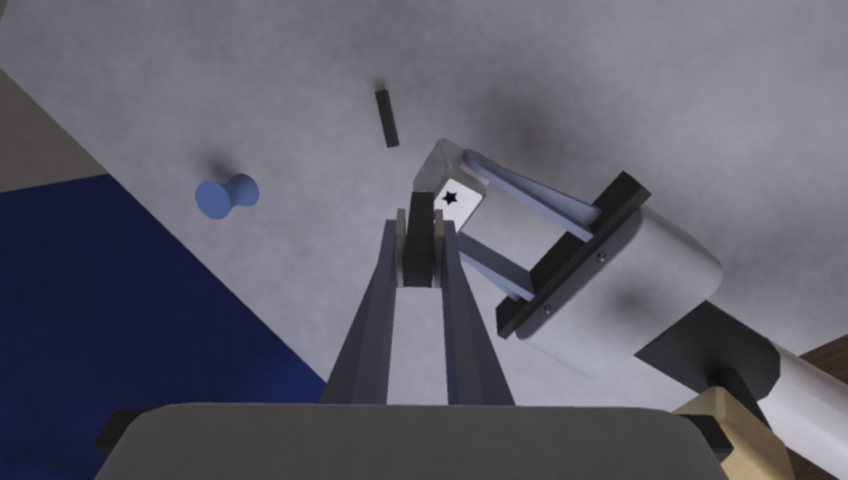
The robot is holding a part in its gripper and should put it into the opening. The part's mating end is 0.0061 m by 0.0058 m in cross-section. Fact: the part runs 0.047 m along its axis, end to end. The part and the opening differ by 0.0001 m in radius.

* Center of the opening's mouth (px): [450, 197]
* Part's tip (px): [423, 195]
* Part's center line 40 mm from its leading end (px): [418, 260]
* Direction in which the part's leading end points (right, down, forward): [0.03, -0.57, 0.82]
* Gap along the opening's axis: 5.1 mm
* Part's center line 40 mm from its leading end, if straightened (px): [426, 257]
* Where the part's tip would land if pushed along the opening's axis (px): [423, 189]

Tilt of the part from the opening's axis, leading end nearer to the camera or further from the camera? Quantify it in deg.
Nearer, 1°

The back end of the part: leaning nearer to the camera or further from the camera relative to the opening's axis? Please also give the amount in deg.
Further, 1°

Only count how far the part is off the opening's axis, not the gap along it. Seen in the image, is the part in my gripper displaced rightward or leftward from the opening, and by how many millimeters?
Leftward, 10.1 mm

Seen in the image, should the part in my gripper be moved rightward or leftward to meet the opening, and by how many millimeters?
Rightward, 10.1 mm

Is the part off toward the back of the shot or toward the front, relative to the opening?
Toward the front

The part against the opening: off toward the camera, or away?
toward the camera
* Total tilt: 4°
